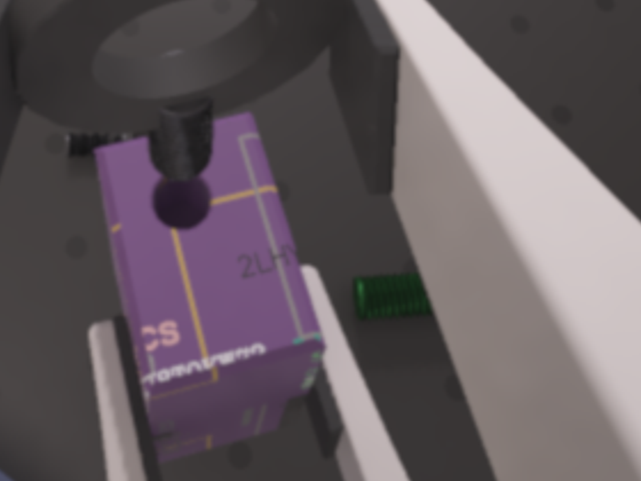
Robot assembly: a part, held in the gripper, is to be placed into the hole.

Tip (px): (180, 150)
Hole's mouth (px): (181, 200)
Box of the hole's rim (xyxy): [152, 171, 211, 229]
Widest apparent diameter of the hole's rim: 59 px
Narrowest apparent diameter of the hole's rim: 58 px
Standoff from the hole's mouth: 25.5 mm
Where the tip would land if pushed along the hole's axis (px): (180, 226)
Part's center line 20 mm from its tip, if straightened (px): (180, 71)

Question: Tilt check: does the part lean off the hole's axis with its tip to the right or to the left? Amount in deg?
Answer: 0.0°

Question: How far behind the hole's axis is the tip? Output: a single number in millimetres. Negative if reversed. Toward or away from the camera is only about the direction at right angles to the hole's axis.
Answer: -3.8

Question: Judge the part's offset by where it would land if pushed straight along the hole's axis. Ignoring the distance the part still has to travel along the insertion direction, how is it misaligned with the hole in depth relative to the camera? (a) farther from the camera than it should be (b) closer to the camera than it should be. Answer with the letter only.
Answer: b

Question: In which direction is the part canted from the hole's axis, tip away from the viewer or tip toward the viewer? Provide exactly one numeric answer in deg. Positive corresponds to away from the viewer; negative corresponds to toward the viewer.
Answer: 0.0
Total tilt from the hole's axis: 0.0°
